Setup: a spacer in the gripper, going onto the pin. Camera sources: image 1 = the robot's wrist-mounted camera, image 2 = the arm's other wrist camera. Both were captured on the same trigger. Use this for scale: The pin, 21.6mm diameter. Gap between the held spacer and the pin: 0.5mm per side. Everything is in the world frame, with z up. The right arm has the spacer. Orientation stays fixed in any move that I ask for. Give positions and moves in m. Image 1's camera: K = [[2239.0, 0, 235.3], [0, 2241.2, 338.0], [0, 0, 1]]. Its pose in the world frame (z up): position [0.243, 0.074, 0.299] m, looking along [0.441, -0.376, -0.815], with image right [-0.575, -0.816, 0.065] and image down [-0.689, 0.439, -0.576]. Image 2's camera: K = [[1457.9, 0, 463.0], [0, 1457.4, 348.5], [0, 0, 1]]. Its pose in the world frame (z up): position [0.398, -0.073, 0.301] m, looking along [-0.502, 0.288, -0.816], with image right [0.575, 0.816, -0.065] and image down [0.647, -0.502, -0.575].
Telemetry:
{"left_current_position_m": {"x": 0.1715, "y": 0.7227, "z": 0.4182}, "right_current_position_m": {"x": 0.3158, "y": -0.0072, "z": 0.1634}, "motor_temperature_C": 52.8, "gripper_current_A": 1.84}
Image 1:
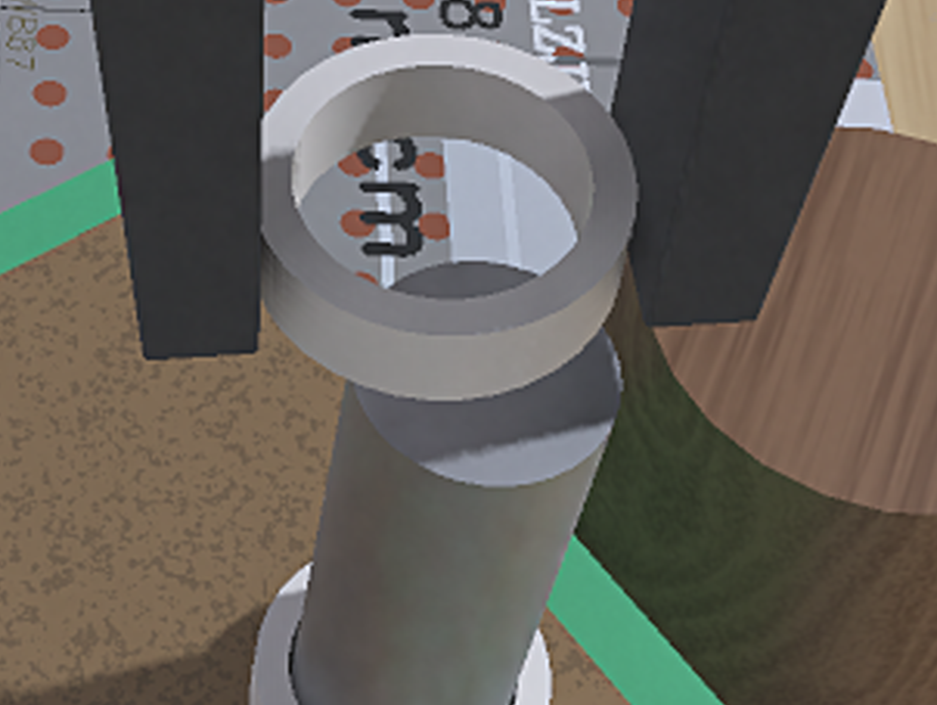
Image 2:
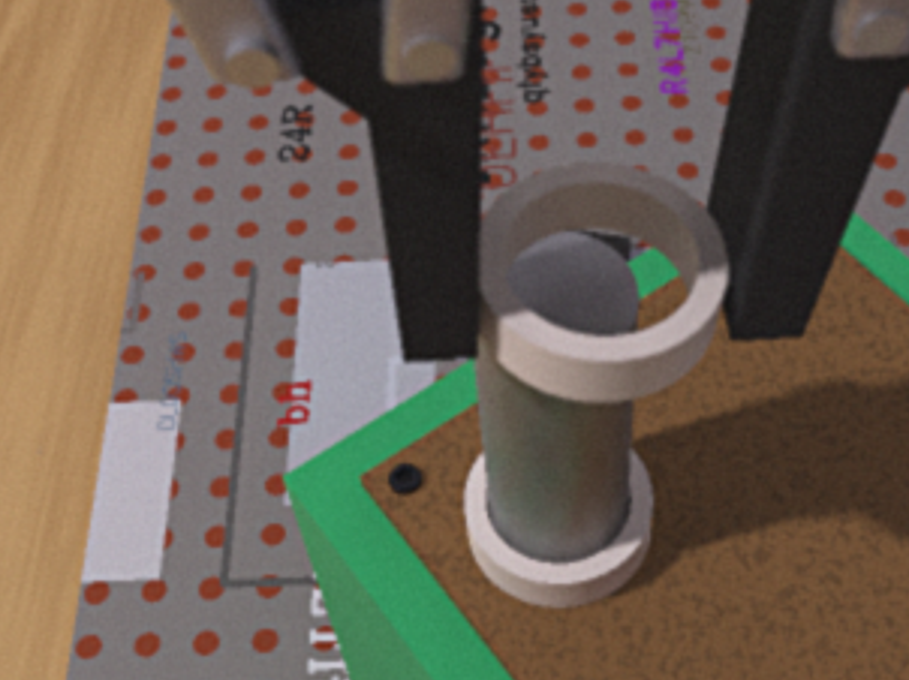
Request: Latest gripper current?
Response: 1.84 A
